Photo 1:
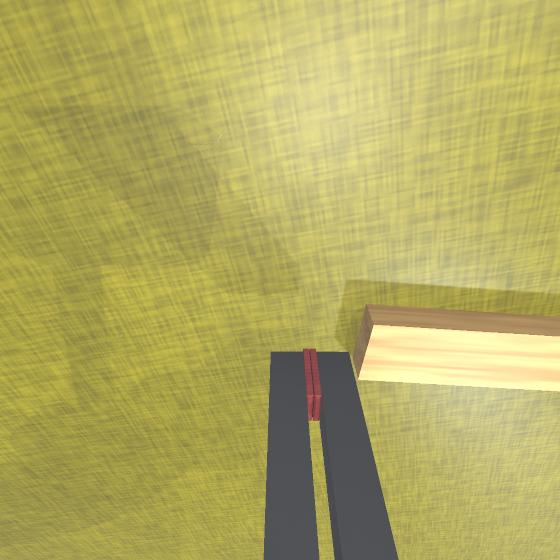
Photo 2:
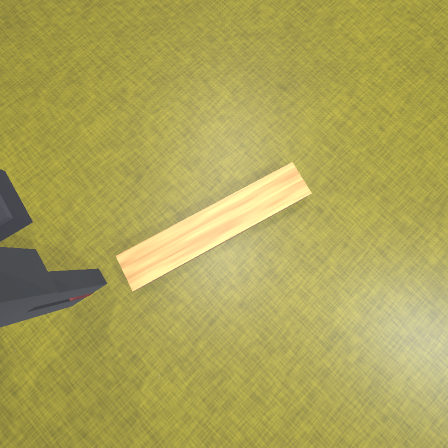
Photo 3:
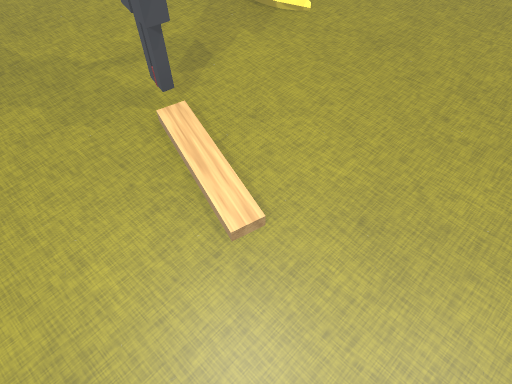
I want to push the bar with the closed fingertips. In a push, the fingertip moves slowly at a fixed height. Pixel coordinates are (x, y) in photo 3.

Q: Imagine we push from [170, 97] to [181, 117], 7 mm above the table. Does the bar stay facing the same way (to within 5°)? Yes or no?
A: Yes
